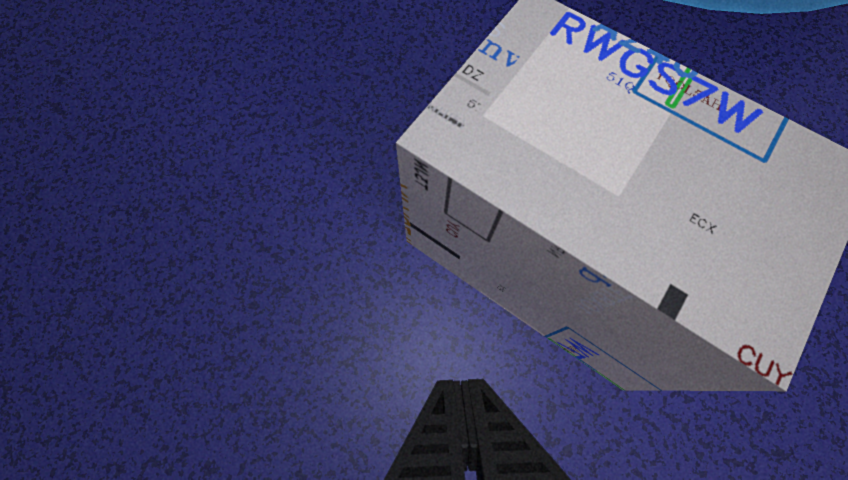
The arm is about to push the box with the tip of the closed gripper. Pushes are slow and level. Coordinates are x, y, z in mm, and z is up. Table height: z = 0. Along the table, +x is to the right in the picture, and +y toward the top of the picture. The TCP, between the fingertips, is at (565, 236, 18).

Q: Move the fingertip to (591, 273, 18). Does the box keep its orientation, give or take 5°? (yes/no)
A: yes

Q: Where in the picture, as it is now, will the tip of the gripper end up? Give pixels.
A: (545, 260)

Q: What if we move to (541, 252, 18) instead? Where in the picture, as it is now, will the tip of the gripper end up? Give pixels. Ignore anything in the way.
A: (372, 334)

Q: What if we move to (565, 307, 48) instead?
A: (462, 101)

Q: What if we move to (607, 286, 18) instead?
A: (592, 221)
